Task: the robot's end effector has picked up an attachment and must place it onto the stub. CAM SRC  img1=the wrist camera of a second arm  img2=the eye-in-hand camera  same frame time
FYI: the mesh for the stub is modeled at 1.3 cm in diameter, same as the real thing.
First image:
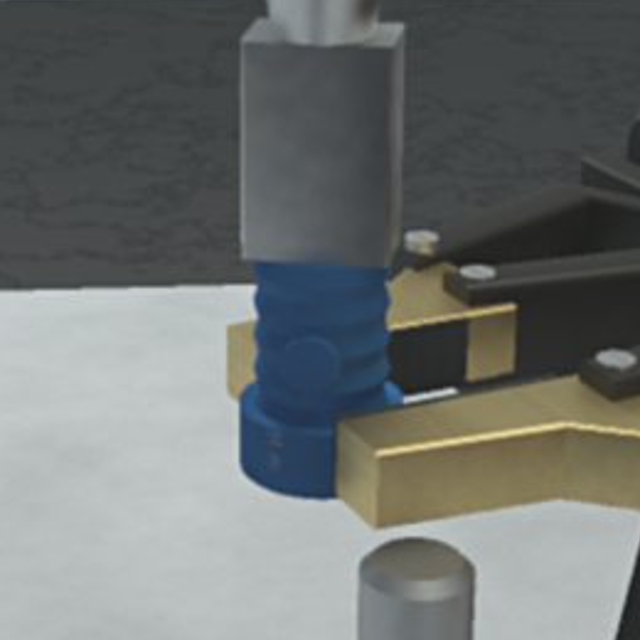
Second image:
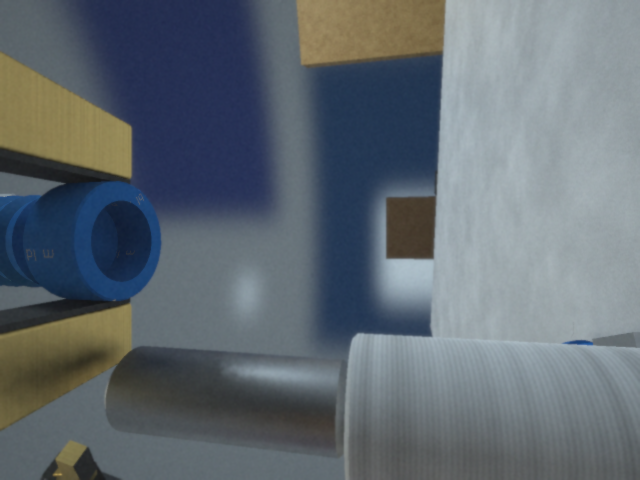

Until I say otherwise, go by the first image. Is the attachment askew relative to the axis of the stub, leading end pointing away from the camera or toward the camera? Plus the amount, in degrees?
Away, 0.3 deg
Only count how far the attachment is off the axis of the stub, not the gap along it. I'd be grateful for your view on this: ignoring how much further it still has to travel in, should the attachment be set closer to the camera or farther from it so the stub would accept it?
closer
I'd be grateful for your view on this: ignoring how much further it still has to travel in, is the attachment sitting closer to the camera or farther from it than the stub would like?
farther
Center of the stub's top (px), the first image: [417, 558]
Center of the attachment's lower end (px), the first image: [320, 463]
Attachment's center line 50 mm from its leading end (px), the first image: [323, 59]
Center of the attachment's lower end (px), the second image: [124, 241]
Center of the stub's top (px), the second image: [128, 386]
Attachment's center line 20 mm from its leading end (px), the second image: [27, 241]
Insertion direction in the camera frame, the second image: [0.98, 0.00, -0.20]
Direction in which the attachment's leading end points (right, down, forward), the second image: [0.98, 0.00, -0.21]
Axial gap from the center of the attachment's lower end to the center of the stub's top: 0.8 mm
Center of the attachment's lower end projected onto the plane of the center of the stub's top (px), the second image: [128, 241]
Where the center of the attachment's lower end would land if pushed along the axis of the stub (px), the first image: [320, 469]
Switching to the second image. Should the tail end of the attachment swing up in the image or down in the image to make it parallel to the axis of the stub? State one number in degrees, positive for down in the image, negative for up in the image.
0.1
